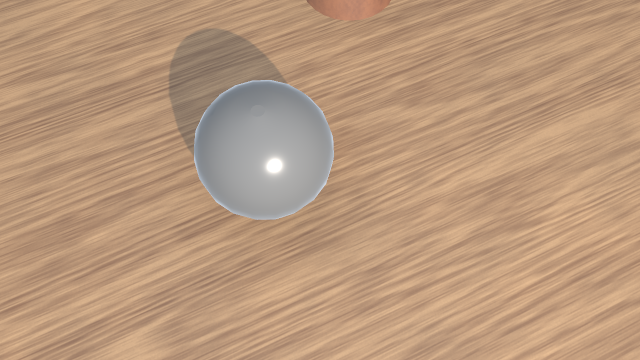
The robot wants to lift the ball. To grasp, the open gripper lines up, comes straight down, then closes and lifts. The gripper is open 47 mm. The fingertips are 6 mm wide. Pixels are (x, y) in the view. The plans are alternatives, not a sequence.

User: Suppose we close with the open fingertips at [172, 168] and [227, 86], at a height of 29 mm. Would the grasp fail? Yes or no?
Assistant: Yes

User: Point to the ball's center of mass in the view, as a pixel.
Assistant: [264, 150]

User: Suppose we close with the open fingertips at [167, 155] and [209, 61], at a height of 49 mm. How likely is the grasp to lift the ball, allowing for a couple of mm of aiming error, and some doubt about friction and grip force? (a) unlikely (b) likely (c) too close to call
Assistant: a
